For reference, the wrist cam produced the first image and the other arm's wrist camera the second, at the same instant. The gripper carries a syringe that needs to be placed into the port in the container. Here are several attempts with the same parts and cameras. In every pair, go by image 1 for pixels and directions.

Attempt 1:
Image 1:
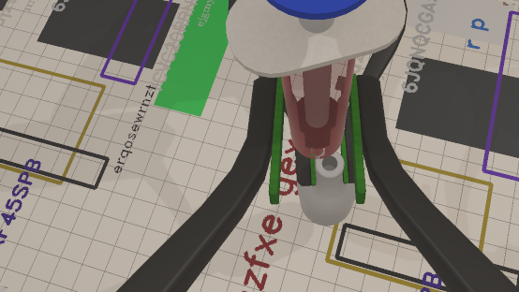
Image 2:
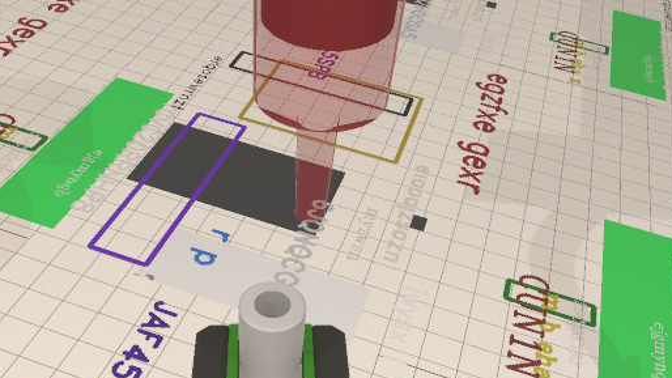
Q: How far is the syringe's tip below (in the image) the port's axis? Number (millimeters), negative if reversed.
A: 0
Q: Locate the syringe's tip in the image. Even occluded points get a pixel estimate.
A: (317, 149)
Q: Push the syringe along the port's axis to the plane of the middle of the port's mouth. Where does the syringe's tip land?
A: (317, 163)

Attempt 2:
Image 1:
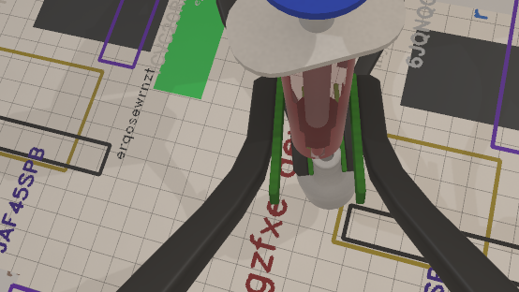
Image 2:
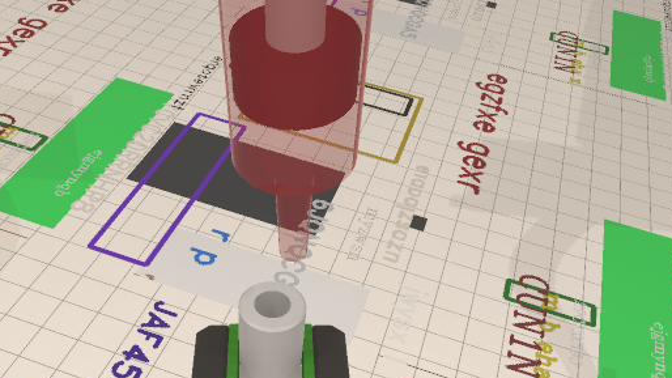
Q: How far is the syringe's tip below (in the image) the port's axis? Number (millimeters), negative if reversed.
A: 1
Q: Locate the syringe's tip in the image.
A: (317, 149)
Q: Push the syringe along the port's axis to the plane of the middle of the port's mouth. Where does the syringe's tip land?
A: (318, 155)

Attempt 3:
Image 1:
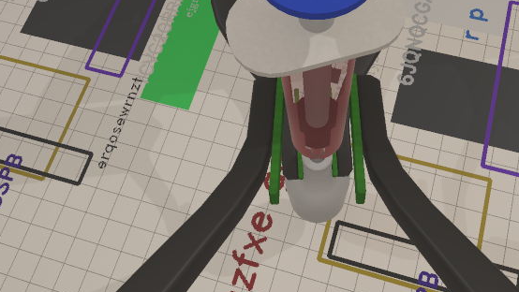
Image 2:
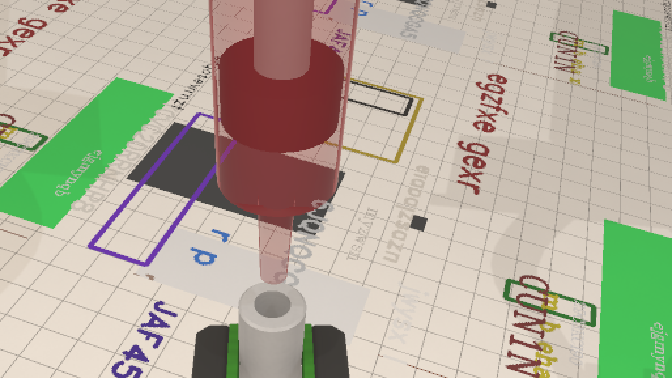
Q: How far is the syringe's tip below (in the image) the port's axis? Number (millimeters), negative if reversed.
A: 0
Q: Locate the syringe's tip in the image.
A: (317, 149)
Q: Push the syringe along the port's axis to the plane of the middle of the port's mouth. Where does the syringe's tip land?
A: (317, 154)

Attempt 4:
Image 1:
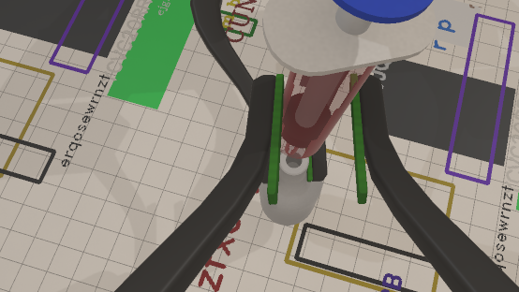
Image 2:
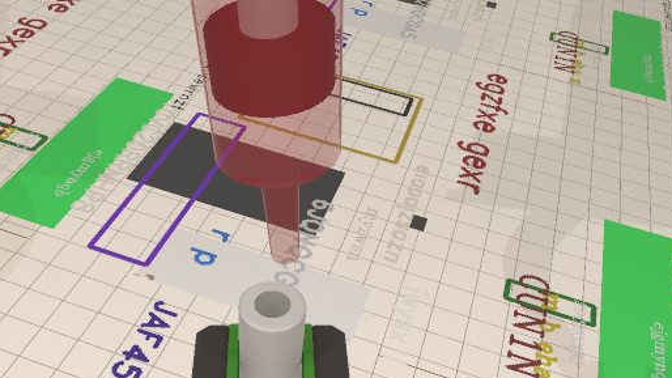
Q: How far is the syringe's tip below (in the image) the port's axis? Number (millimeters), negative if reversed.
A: -1
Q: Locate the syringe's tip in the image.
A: (290, 149)
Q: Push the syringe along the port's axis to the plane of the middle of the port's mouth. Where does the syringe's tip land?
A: (289, 157)
